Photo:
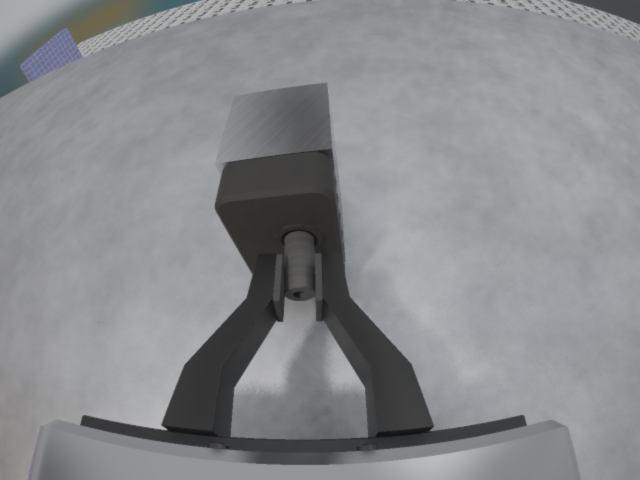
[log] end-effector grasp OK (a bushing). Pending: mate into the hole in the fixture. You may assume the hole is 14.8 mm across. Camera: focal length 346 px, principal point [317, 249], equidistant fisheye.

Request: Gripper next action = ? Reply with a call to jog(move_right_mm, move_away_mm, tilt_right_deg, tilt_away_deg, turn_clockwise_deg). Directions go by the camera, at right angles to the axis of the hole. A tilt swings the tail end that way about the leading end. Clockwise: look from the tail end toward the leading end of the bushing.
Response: jog(0.0, 1.0, -2, 2, 0)
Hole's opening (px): [299, 240]
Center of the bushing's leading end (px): [299, 240]
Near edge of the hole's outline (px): [299, 229]
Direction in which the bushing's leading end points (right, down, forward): [-0.04, -0.82, 0.56]
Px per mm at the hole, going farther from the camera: 1.4
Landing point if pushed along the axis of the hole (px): [299, 239]
